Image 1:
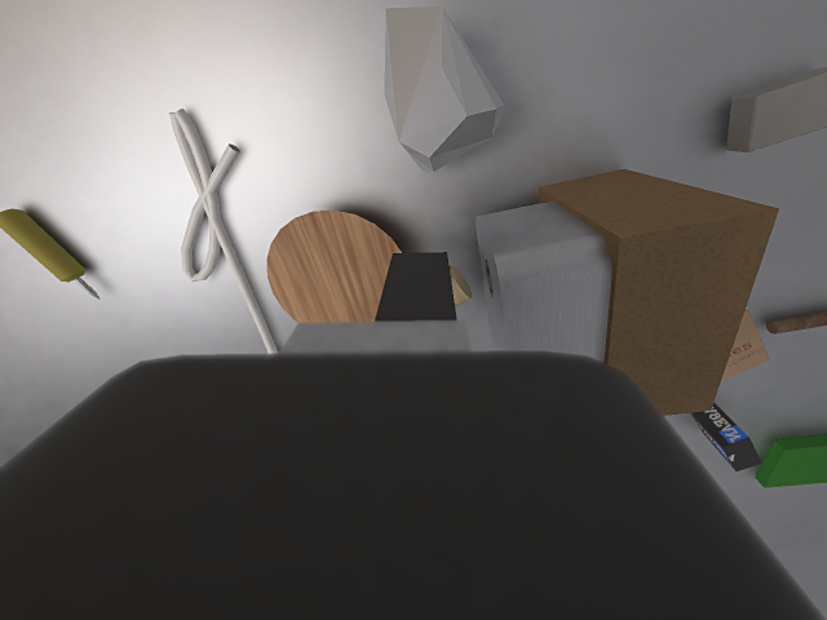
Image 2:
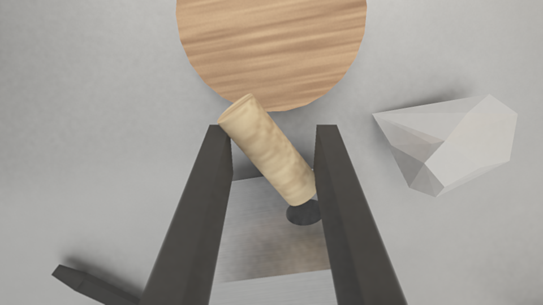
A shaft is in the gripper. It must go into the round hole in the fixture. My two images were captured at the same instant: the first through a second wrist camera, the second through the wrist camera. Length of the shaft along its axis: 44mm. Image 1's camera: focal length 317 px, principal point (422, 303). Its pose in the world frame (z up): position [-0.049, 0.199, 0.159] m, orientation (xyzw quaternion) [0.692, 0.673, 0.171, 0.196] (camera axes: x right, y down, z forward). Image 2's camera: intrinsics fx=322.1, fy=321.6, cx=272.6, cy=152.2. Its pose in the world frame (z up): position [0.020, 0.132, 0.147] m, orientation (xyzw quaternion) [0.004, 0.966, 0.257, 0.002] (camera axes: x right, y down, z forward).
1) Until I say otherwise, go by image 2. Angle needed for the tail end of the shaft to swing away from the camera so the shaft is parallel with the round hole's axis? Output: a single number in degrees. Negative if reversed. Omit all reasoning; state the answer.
-3
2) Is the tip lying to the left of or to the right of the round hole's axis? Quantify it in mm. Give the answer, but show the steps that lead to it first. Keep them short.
Tip at (303, 190), round hole at (305, 211)
Gap along the axis ≈ 11.2 mm
Pushed straight in, it lands at (306, 211)
Its miss has a component of 1.5 px to the right
Scale that way ≈ 2.38 px/mm
Offset = 1.5 / 2.38 = 0.6 mm
Answer: 0.6 mm right
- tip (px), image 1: (461, 281)
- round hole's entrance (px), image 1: (488, 277)
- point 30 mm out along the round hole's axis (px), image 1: (416, 290)
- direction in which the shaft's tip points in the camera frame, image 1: [0.79, -0.51, -0.35]
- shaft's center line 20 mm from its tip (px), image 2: (274, 155)
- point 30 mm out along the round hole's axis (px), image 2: (294, 150)
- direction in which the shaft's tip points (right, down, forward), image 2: [0.59, 0.71, 0.37]
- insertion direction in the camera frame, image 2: [0.18, 0.85, 0.49]
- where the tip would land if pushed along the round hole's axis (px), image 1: (488, 276)
